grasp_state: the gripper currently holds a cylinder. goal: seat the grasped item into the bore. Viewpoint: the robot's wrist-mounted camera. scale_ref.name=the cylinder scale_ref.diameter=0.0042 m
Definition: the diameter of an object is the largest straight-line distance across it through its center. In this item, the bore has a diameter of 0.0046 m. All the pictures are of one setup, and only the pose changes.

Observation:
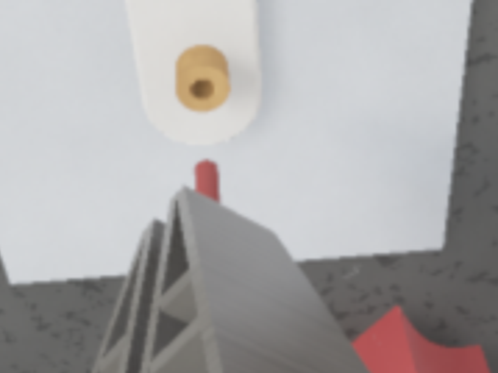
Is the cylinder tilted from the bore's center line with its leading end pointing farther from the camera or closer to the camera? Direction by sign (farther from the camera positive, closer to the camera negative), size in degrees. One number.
0
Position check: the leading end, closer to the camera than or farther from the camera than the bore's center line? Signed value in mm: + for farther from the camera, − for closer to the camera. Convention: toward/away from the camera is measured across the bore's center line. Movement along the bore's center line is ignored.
0.0
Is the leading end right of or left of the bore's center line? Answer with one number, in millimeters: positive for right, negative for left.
0.0
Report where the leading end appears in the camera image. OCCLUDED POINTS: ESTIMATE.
(206, 168)
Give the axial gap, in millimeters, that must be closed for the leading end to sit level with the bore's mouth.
23.5 mm

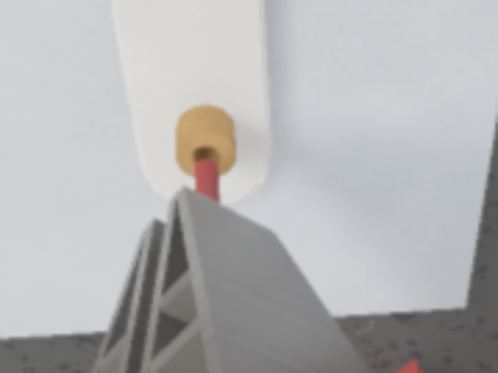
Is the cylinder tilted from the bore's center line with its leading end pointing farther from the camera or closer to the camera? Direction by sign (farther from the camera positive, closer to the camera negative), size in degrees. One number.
2
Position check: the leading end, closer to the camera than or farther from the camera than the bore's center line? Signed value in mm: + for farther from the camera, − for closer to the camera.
-0.1
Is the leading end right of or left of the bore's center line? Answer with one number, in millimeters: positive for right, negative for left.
0.0
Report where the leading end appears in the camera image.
(206, 168)
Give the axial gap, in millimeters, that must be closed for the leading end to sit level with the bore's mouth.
2.9 mm

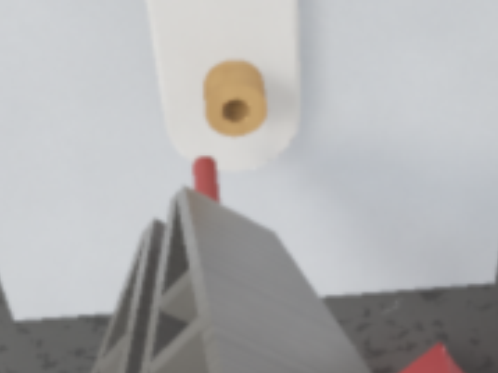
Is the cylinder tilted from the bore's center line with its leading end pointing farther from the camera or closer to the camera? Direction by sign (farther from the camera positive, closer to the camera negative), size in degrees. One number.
-3
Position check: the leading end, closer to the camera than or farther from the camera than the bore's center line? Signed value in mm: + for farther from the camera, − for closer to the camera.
7.1
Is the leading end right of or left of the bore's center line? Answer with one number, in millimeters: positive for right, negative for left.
-5.8
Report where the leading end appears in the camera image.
(204, 163)
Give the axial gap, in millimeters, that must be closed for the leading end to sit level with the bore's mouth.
4.1 mm

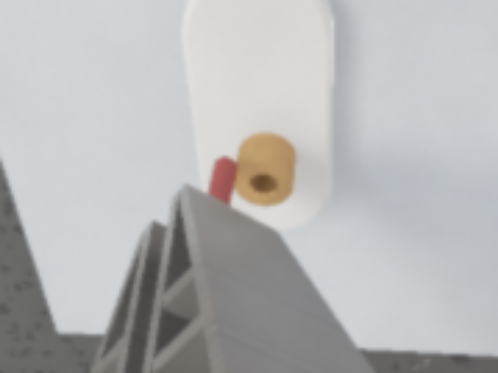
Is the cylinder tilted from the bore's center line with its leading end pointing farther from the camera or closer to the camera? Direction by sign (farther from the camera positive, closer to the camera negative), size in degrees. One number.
2
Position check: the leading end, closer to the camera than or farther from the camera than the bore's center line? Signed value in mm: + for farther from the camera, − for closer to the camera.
-5.1
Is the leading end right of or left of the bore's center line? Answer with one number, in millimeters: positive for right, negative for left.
-6.6
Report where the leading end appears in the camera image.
(226, 165)
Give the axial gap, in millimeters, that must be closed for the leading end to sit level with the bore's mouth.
2.2 mm

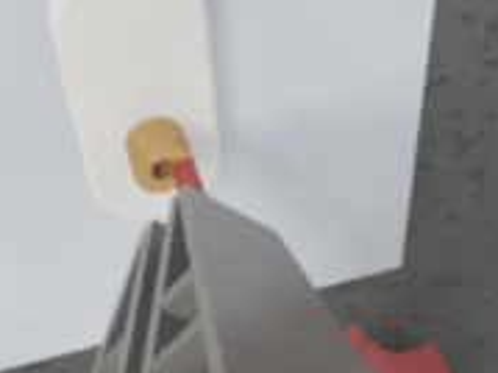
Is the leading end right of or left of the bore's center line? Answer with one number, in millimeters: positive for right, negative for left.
3.1
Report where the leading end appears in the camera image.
(183, 167)
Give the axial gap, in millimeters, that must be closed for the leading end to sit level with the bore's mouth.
0.1 mm
